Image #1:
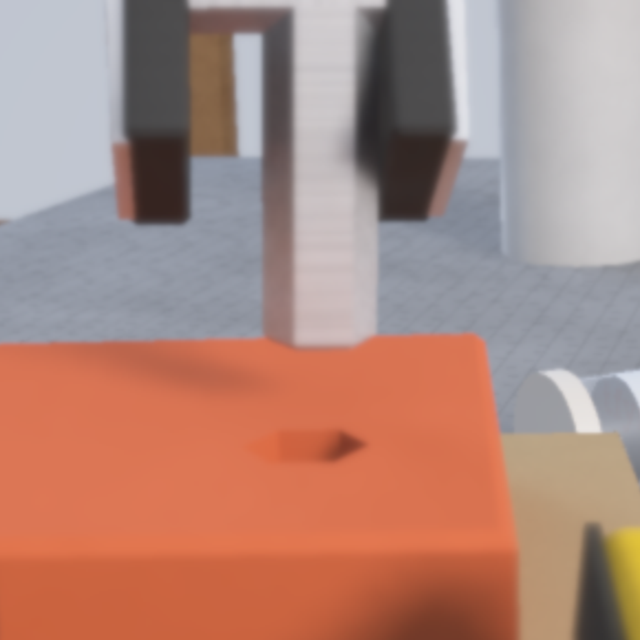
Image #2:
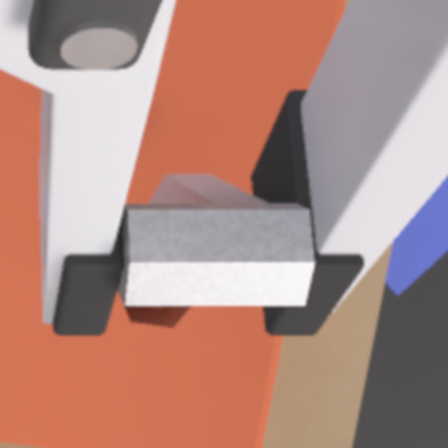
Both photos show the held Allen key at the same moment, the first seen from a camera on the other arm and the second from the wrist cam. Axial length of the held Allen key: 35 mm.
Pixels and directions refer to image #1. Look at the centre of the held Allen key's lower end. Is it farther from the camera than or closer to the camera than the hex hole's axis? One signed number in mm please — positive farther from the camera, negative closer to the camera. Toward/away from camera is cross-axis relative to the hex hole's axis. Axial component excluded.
10

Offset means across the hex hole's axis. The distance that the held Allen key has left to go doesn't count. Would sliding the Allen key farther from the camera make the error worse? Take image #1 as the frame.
Yes

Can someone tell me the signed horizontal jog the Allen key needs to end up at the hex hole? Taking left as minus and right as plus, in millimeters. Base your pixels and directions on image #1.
-1 mm

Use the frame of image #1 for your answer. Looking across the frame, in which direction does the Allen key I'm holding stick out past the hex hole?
To the right.

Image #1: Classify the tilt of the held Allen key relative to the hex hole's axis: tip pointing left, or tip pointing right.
left

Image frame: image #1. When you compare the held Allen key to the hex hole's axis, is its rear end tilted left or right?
right

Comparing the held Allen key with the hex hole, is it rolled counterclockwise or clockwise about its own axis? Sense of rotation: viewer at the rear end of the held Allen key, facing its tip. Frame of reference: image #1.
counterclockwise

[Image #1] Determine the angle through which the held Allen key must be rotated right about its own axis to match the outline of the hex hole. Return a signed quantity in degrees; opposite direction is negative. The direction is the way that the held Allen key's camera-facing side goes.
-8

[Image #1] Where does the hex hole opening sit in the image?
(305, 445)

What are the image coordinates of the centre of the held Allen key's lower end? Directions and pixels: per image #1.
(319, 340)

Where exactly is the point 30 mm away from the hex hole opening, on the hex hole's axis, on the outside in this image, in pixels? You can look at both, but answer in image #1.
(291, 66)

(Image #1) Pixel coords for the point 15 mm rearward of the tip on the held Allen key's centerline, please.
(320, 163)

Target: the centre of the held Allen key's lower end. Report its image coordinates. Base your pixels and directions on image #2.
(185, 211)

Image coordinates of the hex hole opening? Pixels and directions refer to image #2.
(157, 288)

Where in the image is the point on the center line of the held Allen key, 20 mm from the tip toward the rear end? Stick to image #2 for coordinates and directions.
(221, 236)

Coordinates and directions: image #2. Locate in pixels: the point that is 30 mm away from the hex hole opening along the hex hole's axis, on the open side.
(193, 343)

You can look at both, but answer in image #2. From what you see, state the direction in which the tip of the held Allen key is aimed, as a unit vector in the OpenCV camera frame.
[0.00, -0.19, 0.98]

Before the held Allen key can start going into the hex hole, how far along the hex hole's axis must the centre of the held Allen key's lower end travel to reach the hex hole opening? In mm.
6 mm

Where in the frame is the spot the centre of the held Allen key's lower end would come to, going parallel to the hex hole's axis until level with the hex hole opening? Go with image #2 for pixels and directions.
(178, 204)

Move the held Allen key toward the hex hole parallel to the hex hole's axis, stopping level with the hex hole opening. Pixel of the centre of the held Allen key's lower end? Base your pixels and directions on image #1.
(322, 411)
